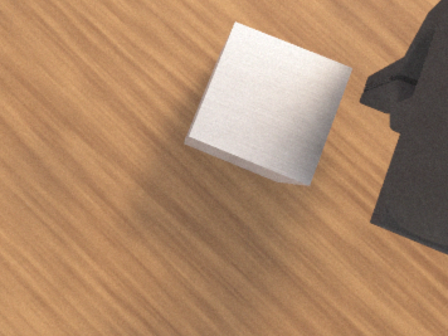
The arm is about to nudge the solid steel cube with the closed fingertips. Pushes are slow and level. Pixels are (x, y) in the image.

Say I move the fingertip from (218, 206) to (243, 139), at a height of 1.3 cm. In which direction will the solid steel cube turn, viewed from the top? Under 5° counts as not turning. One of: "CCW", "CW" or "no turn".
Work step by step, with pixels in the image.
In the image, it goes mostly up.
The center of mass is at (258, 110). Projected to the push's height, it's at (253, 113).
The push's line passes through the center of mass.
Pushing up, through the center of mass, slides it with almost no turn.
Answer: no turn
